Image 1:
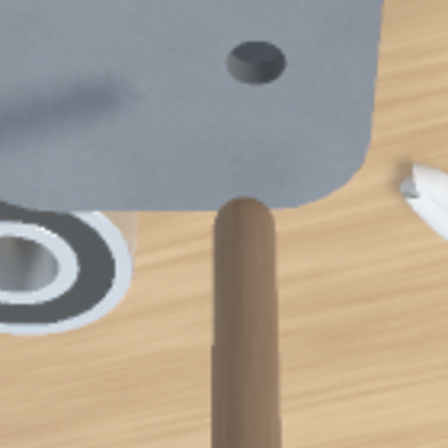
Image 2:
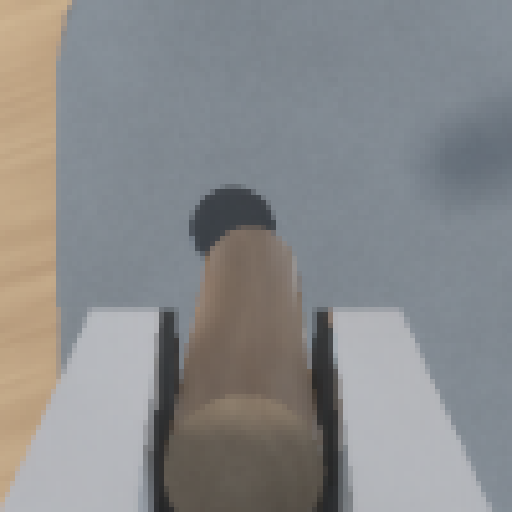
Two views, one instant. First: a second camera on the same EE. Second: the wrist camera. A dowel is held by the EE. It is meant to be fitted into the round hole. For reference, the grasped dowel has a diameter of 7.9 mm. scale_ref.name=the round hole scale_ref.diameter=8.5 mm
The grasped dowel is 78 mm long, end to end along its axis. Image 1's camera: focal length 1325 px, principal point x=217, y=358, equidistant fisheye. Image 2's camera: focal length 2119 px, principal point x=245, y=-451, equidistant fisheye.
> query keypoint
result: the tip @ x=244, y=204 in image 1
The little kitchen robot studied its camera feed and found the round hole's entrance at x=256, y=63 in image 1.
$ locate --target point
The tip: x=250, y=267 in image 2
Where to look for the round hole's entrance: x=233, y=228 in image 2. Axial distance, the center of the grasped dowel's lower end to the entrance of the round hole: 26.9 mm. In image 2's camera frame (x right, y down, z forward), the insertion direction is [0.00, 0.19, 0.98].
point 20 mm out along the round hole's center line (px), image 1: x=257, y=165
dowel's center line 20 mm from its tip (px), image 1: x=245, y=331
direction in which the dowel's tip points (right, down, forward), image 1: [0.01, -0.83, 0.56]
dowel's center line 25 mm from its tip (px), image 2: x=249, y=311
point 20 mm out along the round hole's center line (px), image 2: x=231, y=256
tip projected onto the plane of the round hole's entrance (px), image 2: x=250, y=228
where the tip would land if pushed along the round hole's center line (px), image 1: x=244, y=63

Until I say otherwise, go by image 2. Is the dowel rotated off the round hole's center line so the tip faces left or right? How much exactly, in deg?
right, 0.4°

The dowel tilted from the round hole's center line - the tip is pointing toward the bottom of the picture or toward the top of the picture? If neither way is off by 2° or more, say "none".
none
